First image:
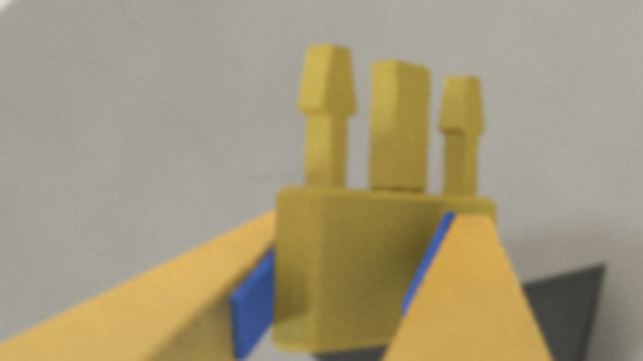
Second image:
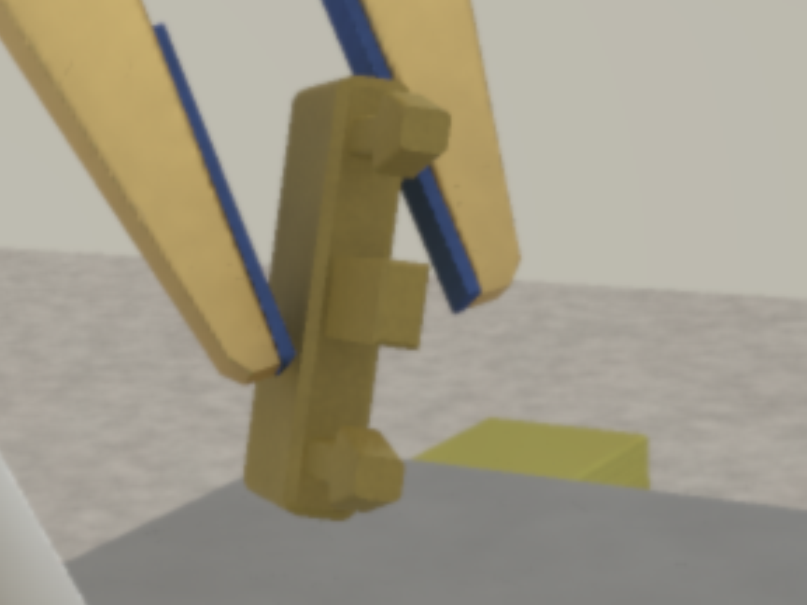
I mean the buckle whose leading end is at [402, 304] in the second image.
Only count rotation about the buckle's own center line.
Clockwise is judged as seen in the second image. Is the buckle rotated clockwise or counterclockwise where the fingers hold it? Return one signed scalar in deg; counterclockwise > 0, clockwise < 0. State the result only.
-25.9
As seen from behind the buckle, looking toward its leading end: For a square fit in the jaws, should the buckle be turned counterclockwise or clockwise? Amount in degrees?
Clockwise, 25.9°
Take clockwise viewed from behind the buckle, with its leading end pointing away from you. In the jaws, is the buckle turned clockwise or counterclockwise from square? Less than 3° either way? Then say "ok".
Counterclockwise
